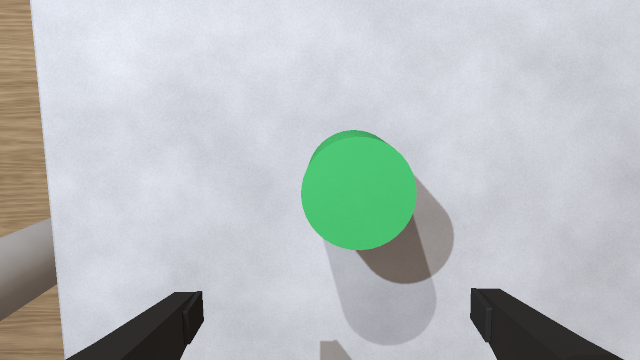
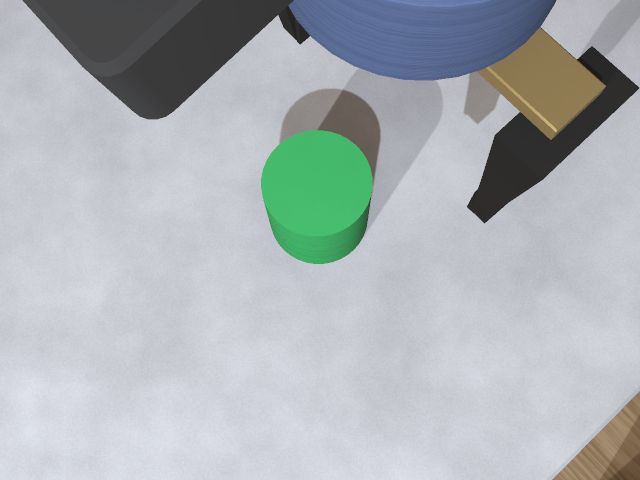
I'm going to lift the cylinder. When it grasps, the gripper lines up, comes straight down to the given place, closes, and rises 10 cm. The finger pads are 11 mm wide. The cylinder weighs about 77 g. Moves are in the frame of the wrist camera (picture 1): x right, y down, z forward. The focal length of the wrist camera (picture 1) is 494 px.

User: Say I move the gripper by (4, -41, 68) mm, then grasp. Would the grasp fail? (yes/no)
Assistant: no

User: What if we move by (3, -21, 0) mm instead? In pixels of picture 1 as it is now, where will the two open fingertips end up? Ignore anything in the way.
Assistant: (213, 241) and (479, 238)

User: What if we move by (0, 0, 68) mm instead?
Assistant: (237, 269) and (425, 266)
